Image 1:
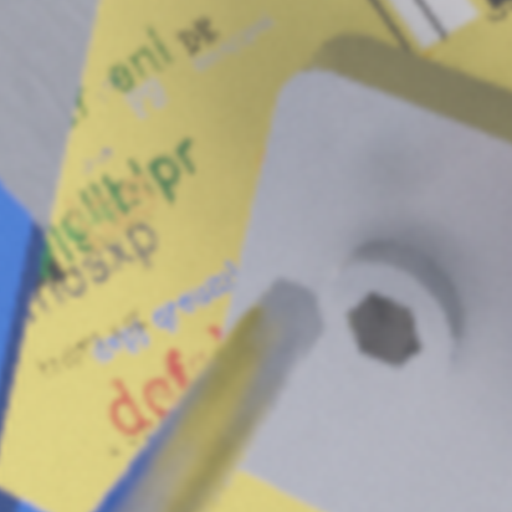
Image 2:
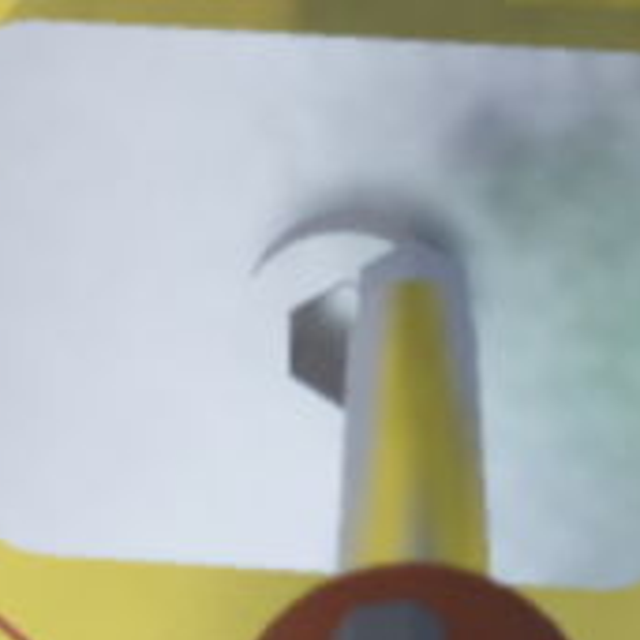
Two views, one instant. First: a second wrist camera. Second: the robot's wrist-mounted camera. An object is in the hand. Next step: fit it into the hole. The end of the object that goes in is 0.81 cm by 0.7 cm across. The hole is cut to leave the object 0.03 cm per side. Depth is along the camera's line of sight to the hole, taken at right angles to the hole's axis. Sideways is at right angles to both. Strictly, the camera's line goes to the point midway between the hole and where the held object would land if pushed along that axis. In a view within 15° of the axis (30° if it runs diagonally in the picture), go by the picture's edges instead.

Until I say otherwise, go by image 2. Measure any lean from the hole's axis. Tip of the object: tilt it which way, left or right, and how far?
5° to the right
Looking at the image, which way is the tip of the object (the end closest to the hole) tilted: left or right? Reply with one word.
left
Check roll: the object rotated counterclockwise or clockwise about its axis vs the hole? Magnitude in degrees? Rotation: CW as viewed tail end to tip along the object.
2 degrees counterclockwise
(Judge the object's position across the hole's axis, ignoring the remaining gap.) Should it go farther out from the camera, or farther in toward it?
Farther out from the camera, 9.5 mm.
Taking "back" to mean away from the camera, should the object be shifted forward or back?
back
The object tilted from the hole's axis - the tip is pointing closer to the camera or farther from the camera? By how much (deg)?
0 degrees
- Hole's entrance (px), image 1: [383, 331]
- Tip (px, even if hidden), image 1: [291, 312]
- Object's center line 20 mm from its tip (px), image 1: [243, 381]
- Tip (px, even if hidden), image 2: [413, 296]
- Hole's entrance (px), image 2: [345, 346]
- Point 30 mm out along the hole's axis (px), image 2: [296, 479]
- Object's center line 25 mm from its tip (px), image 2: [413, 421]
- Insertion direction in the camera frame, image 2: [0.08, -0.46, 0.89]
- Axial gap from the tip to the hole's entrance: 15.9 mm
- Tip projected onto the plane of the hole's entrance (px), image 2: [432, 236]
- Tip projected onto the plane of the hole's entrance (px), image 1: [329, 256]
